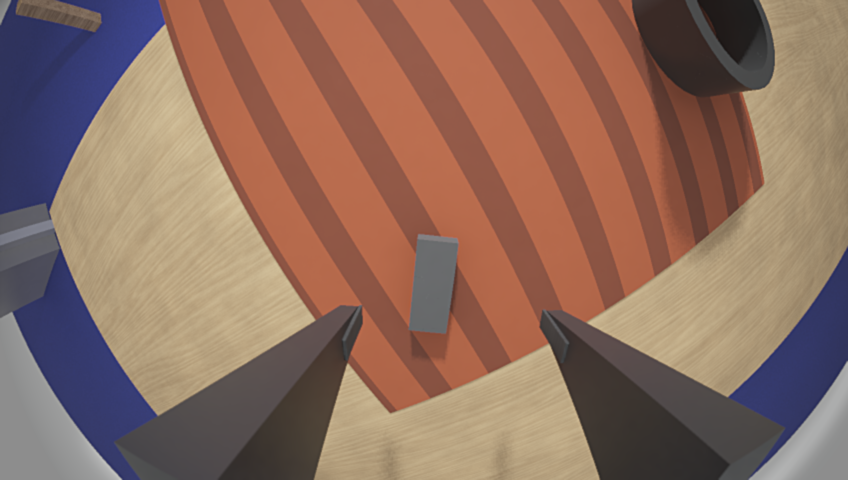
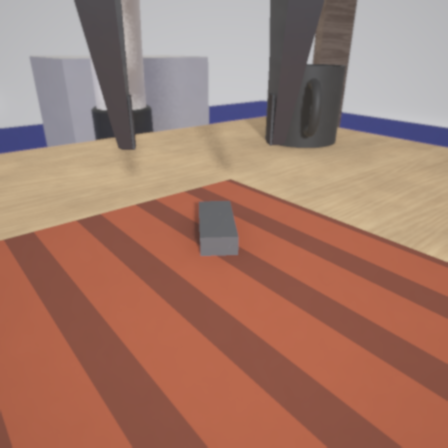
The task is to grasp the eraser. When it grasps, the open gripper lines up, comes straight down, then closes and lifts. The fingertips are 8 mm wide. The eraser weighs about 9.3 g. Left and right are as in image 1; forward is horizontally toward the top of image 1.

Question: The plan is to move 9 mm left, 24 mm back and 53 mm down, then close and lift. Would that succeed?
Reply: Yes.

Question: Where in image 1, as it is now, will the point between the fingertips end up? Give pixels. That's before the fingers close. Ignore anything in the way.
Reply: [429, 311]
